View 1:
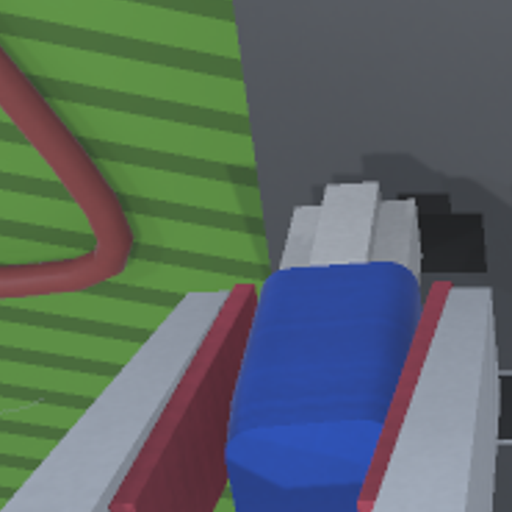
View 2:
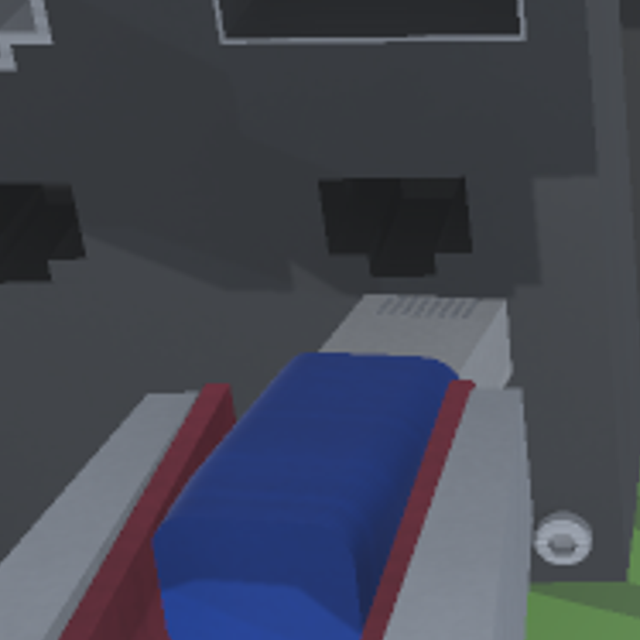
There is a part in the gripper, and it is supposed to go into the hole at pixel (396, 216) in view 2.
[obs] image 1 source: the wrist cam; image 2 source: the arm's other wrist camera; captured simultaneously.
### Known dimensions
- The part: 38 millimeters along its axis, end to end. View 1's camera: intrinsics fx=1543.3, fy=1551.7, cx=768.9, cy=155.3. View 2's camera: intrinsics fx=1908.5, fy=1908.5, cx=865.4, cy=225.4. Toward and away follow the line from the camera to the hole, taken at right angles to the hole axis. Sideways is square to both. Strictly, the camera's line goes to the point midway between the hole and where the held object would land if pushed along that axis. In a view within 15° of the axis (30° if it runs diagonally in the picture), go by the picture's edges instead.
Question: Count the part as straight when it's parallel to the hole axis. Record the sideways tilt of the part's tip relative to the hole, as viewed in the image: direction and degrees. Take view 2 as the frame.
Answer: Right, 9°

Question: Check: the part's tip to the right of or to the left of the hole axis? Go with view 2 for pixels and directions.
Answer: right

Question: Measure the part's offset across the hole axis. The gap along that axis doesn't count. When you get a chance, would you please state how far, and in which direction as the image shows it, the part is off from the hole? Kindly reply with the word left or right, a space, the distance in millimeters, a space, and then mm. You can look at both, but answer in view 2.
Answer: right 6.5 mm

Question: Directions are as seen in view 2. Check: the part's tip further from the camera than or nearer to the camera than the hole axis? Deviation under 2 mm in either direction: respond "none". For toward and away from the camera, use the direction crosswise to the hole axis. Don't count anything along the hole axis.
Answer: further

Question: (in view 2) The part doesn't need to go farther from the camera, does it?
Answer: No, it doesn't.

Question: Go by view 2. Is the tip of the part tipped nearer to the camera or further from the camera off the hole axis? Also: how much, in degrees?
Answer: 2° further

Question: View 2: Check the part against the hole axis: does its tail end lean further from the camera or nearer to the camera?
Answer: nearer
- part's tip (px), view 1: (359, 230)
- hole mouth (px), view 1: (427, 243)
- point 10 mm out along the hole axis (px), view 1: (409, 287)
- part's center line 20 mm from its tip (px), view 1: (339, 345)
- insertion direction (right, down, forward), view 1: [-0.01, -0.39, 0.92]
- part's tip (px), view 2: (440, 332)
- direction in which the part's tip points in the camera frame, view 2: [0.10, -0.38, 0.92]
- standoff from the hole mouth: 9.2 mm
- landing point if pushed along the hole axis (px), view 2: (457, 277)
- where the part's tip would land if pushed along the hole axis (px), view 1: (379, 192)
